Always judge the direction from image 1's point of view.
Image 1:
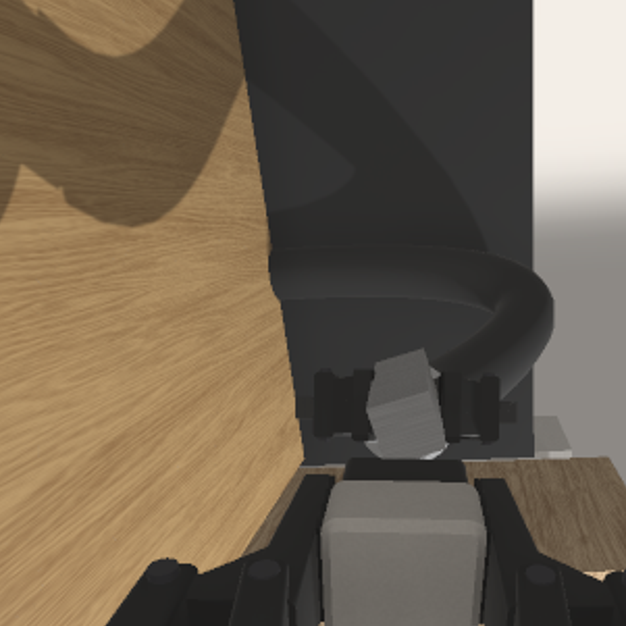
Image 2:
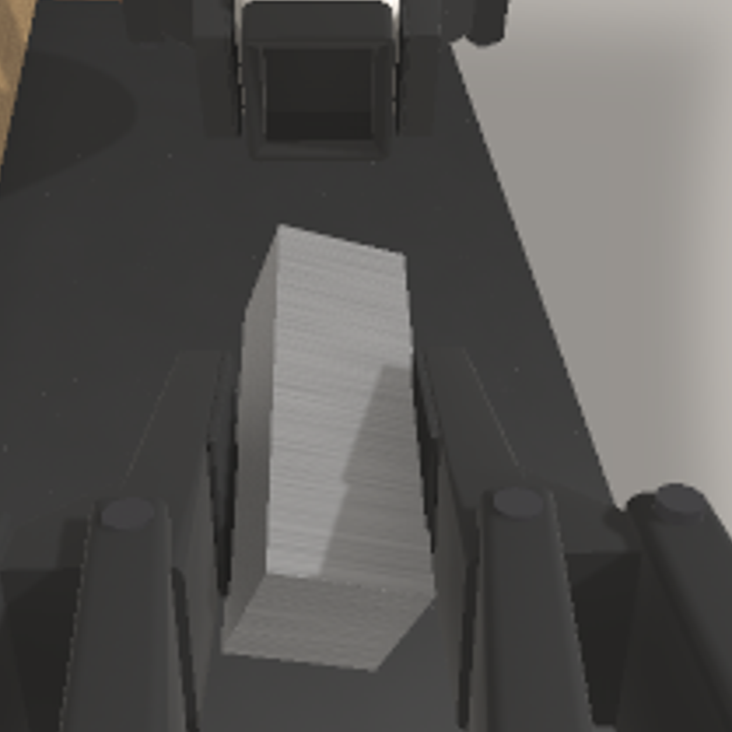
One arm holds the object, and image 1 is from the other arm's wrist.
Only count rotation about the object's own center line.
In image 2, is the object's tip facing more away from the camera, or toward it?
away

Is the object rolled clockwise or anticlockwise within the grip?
anticlockwise

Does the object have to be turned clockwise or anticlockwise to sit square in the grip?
clockwise
